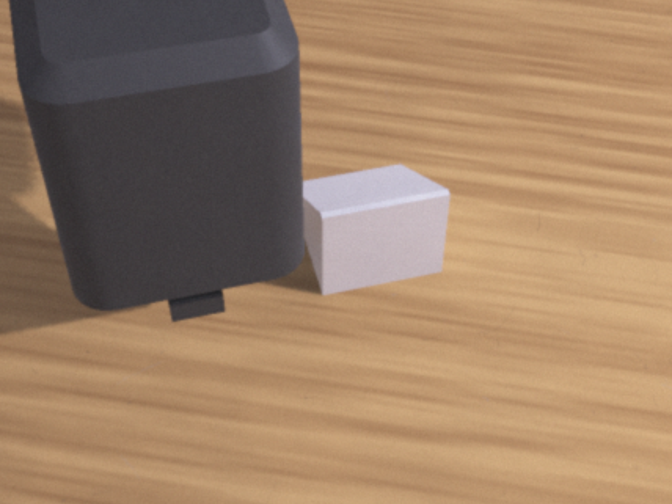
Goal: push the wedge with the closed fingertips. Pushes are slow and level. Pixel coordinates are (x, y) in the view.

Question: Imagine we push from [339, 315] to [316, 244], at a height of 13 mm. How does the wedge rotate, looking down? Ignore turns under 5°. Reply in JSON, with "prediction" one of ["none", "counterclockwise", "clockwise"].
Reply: {"prediction": "clockwise"}
